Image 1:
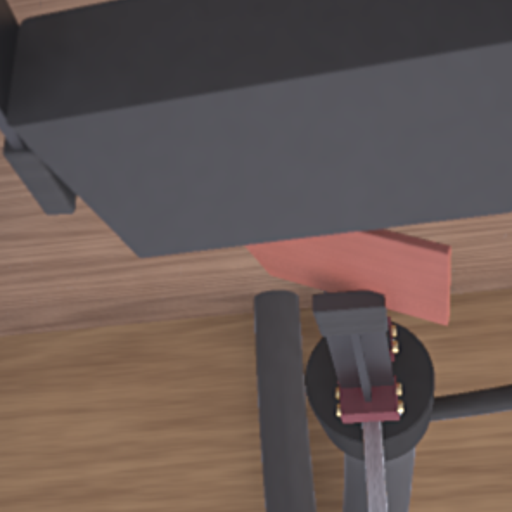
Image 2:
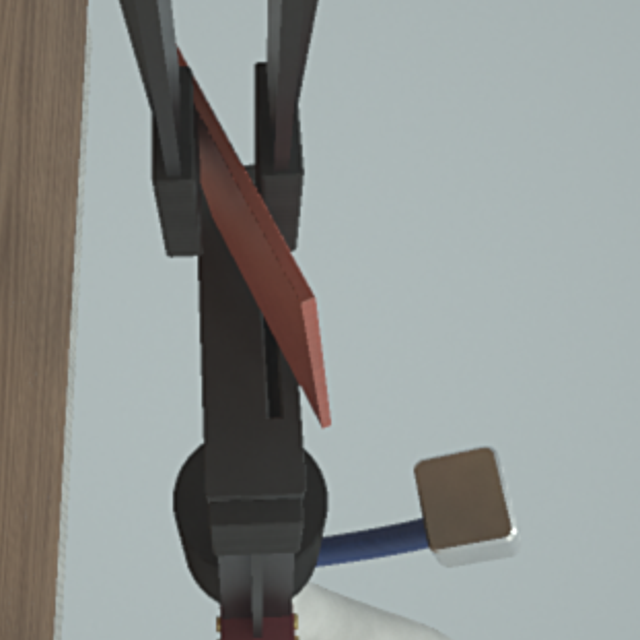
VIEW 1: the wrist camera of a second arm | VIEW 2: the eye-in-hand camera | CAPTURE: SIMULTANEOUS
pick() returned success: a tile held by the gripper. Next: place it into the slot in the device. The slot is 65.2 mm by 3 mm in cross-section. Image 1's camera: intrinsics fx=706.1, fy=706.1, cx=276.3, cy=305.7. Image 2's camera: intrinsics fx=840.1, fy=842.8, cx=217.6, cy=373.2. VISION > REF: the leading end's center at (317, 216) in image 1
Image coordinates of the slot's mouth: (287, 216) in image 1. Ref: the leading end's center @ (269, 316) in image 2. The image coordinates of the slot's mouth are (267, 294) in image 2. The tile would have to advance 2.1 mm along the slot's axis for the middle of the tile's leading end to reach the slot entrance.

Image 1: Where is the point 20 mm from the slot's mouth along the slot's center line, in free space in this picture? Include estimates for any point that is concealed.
(303, 251)
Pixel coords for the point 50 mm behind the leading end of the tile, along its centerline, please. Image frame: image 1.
(345, 273)
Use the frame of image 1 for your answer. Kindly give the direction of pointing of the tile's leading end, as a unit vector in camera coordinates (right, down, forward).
[-0.23, -0.23, -0.95]
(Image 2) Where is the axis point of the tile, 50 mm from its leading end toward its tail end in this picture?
(243, 223)
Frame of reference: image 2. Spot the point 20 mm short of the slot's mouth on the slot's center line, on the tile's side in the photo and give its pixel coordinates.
(269, 260)
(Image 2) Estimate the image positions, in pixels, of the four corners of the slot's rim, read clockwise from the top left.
(255, 183), (266, 182), (281, 416), (269, 417)
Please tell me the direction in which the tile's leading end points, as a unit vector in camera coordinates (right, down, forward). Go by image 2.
[0.16, 0.30, 0.94]
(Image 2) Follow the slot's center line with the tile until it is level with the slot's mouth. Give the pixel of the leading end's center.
(269, 319)
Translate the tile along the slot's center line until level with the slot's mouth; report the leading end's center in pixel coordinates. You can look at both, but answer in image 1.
(315, 212)
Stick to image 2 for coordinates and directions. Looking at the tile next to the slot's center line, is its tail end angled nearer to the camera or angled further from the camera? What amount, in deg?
Nearer, 1°
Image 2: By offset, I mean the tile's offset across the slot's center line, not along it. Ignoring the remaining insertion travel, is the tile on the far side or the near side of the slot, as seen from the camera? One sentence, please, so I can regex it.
It is on the near side.
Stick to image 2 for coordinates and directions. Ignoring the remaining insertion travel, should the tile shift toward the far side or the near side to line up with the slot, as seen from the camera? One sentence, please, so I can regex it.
It should shift toward the far side.
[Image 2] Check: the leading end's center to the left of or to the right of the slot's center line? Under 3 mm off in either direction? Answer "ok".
ok
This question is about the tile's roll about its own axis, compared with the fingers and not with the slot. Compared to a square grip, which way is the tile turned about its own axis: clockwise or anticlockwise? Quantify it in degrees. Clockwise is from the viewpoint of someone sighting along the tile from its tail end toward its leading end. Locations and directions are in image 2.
Anticlockwise, 22°
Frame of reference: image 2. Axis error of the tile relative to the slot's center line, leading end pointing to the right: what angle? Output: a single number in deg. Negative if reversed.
7
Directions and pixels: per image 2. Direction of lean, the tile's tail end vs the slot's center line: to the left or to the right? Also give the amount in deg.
Left, 7°
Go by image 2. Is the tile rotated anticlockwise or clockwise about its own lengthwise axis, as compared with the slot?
Anticlockwise
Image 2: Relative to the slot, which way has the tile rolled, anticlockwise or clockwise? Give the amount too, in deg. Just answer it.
Anticlockwise, 22°
